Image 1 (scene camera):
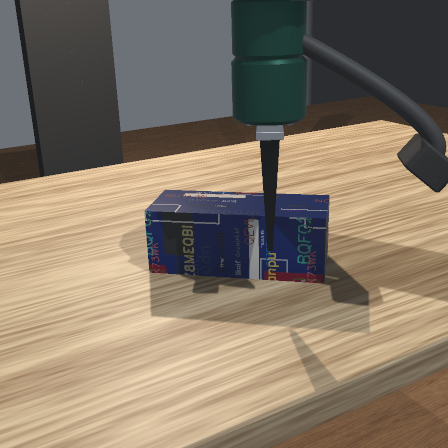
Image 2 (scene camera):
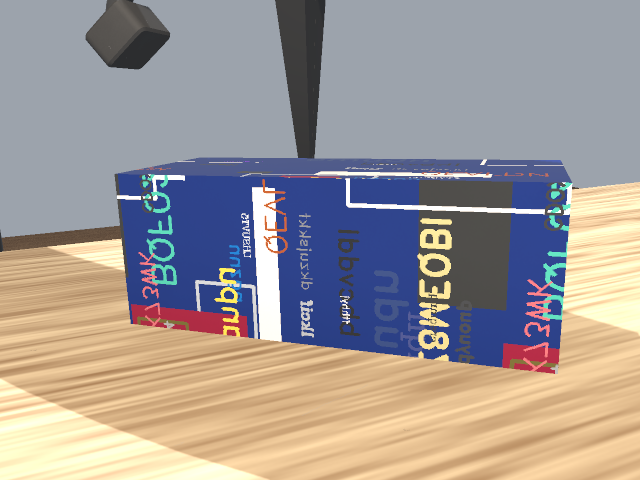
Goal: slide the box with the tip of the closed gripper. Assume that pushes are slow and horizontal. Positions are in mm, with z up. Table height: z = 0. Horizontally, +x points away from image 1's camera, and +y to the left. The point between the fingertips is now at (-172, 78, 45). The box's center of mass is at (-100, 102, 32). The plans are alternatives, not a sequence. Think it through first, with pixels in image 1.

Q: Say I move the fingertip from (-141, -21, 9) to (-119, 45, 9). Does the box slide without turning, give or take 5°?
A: Center of mass: (239, 233)
Path: (373, 268) to (300, 261)
The line of the push goes through the center of mass.
That leaves almost no lever to turn it.
Answer: Yes

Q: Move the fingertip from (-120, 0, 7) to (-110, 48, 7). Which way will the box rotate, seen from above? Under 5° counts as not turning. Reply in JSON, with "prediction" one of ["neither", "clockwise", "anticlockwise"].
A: Center of mass: (239, 233)
Path: (346, 262) to (296, 260)
Looking along the push, its line passes 1 mm right of the center of mass.
That leaves almost no lever to turn it.
Answer: {"prediction": "neither"}

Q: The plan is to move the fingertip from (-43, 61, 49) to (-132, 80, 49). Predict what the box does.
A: Center of mass: (239, 233)
Path: (276, 198) to (264, 228)
Looking along the push, its line passes 28 mm left of the center of mass.
Pushing on the left turns it clockwise.
Answer: It slides, and turns clockwise by about 35° (seen from above).
